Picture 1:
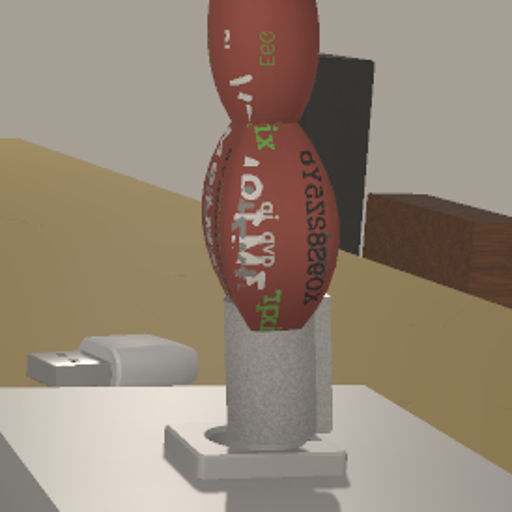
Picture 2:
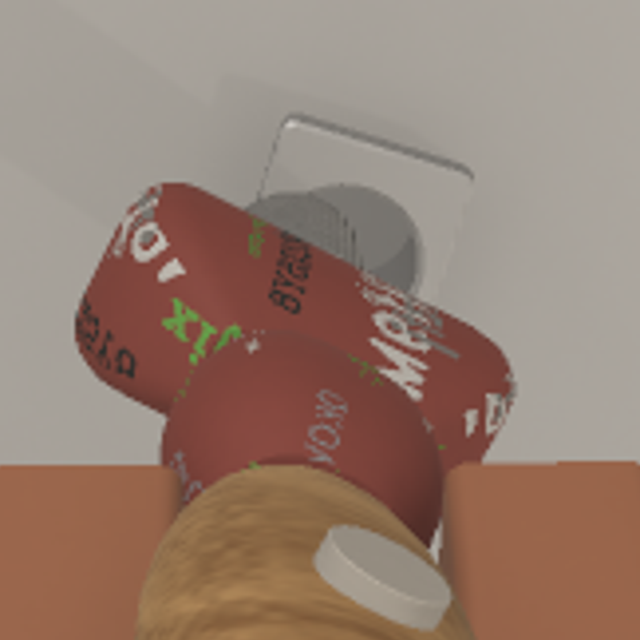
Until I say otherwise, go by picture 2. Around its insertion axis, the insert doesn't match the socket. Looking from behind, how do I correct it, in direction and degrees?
Counter-clockwise by 10°
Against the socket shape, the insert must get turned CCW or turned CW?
CCW
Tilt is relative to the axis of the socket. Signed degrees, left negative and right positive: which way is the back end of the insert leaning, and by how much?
+3°
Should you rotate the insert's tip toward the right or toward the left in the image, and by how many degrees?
Toward the right, 3°
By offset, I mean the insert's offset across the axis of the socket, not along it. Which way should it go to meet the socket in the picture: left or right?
Right
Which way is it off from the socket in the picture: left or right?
Left
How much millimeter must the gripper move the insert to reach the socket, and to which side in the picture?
5 mm to the right
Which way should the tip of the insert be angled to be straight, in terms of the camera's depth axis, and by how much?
Toward the camera, 5°
